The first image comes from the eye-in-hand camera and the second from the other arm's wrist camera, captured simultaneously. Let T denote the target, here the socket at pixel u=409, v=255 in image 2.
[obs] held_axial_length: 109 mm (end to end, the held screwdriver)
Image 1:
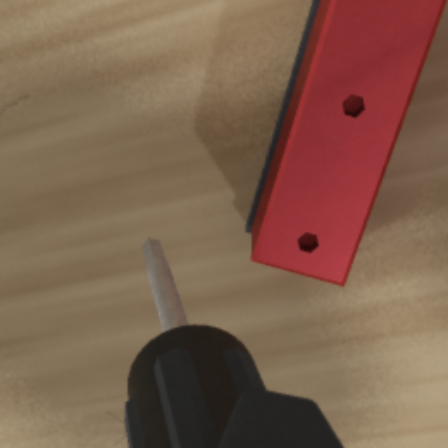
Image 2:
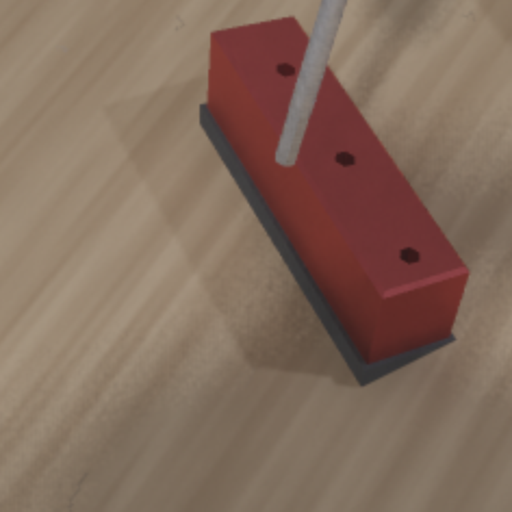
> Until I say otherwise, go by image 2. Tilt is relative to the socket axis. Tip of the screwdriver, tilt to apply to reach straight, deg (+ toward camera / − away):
-8.3°

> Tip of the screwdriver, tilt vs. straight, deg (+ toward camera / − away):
8.3°

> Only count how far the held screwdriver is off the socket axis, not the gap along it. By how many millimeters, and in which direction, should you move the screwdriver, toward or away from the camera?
15 mm away from the camera

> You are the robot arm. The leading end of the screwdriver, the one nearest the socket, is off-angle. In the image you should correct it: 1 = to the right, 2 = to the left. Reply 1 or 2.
1

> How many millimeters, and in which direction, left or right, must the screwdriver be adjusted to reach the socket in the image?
25 mm, right

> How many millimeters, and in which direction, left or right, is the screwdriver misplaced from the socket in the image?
25 mm, left
